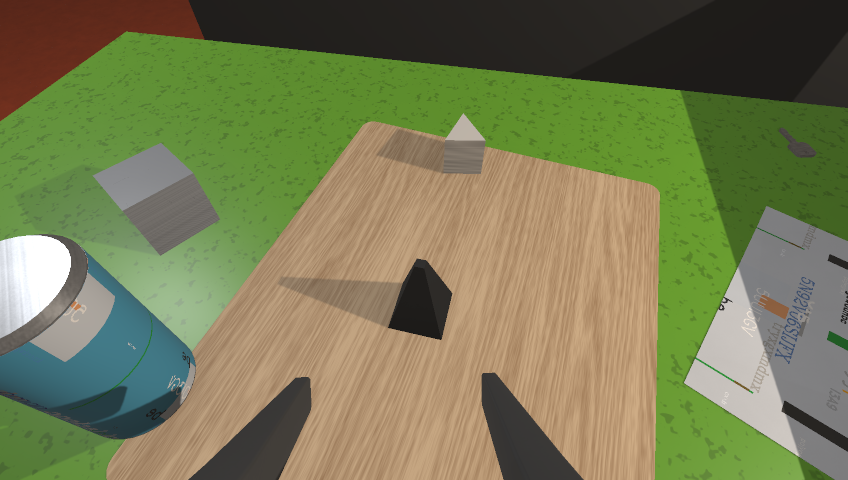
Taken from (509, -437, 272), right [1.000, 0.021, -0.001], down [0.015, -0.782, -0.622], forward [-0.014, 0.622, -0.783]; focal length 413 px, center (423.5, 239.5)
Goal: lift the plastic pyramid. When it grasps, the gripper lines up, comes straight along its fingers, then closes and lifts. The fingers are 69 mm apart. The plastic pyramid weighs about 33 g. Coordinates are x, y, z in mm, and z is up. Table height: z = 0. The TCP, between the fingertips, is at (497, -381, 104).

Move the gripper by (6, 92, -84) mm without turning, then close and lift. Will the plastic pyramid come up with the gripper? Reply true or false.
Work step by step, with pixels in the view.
Open fingertips: (369, 299) and (468, 297)
Their height above the table: 20 mm
Way in: clear.
The fingers overlap it by 20 mm from their tips.
Width at the pads: 31 mm
Once gripped, the pads press on it about 20° from head-on.
Weight: about 33 g
Center of mass: (421, 297)
The pads can hold that.
Answer: true
